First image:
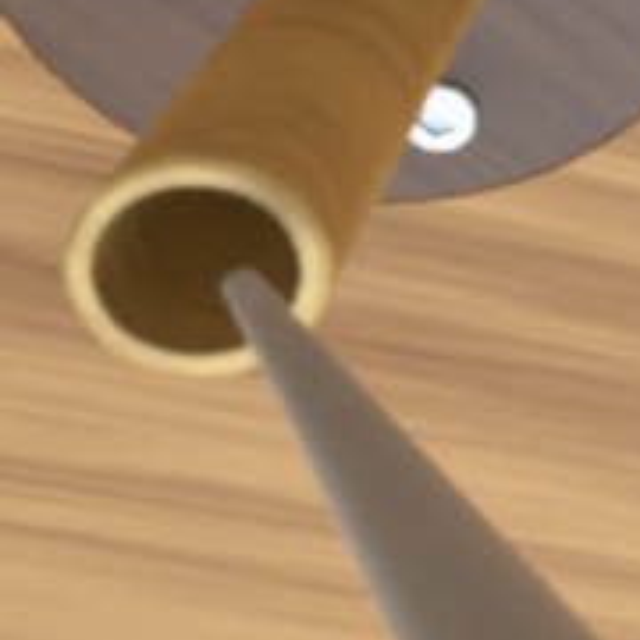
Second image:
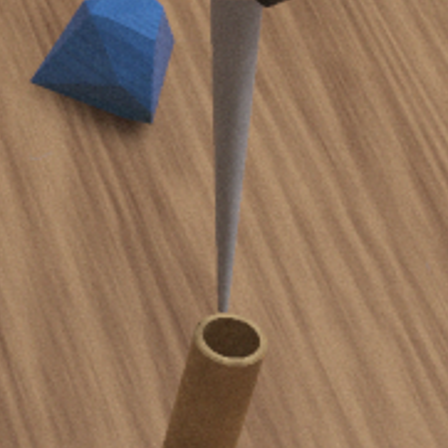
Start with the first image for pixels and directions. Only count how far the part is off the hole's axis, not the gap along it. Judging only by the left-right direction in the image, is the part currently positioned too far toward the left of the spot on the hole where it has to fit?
No

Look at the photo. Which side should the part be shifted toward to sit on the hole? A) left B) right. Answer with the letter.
A

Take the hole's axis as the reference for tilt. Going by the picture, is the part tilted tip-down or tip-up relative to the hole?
tip-up

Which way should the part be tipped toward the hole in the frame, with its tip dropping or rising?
dropping

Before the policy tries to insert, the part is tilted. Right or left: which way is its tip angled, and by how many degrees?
Left, 24 degrees
